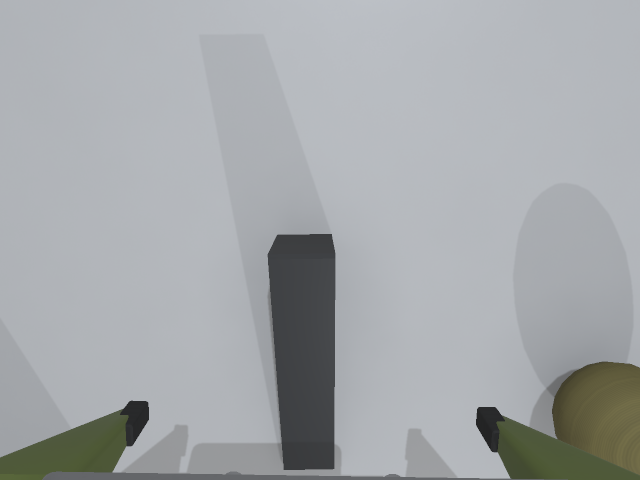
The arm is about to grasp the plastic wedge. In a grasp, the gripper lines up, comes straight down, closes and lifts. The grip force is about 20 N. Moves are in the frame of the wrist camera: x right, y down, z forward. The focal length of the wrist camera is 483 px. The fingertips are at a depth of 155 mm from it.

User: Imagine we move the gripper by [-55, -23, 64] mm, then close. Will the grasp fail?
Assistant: Yes.
